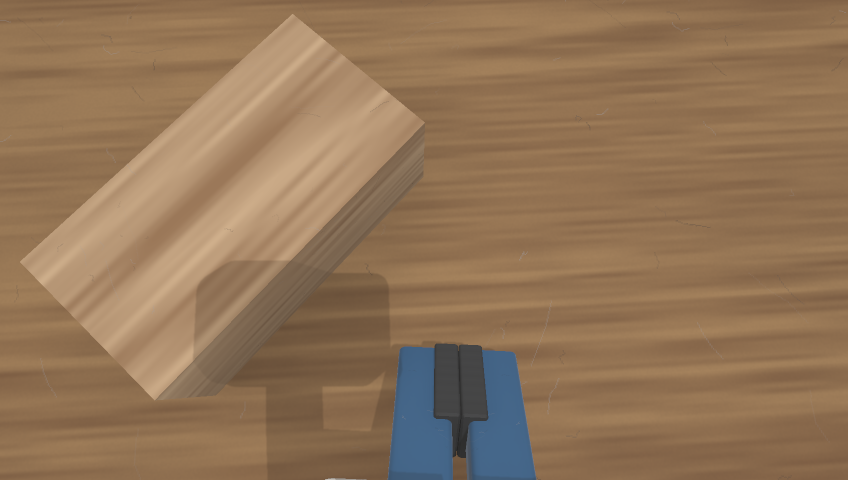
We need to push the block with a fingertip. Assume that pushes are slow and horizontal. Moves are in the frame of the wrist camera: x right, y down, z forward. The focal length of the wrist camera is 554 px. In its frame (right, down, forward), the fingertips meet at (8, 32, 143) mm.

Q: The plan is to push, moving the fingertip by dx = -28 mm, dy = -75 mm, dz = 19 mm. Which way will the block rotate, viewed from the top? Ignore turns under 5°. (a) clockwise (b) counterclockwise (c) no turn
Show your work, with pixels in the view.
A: The push goes from (456, 364) to (356, 93).
In the view, it goes mostly up.
The center of mass is at (252, 212). Projected to the push's height, it's at (257, 218).
The push's line passes right of the center of mass.
Pushing up, right of the center of mass, turns it counterclockwise.
Answer: b
